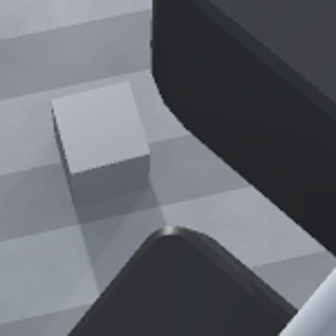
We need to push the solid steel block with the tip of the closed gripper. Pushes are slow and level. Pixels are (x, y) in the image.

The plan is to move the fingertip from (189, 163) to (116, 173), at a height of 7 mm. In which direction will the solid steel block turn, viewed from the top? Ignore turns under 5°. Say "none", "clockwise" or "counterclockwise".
clockwise
